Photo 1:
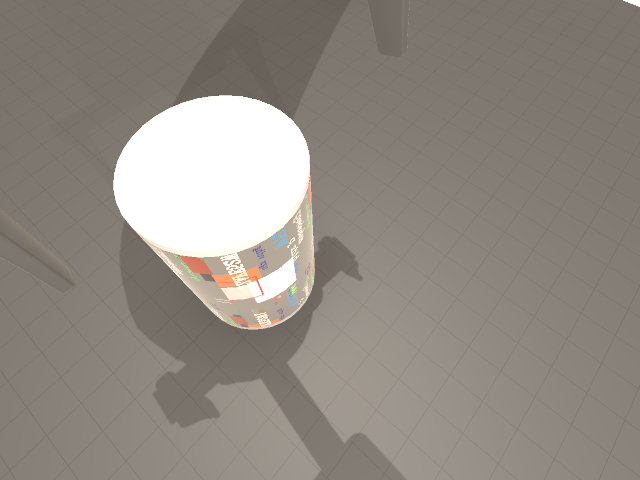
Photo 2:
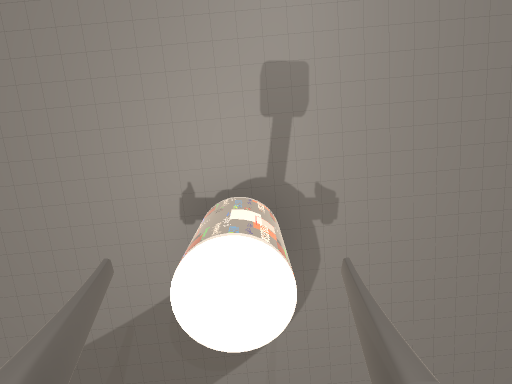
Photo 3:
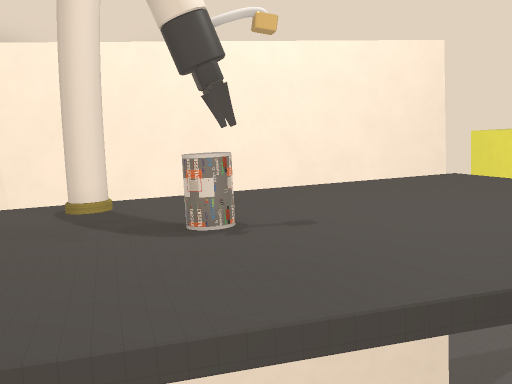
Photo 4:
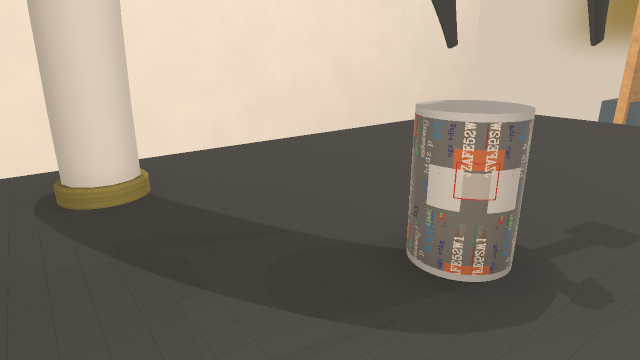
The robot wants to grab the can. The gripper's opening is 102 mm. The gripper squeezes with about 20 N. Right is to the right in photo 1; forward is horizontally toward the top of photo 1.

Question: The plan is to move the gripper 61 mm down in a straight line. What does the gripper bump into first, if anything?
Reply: Nothing
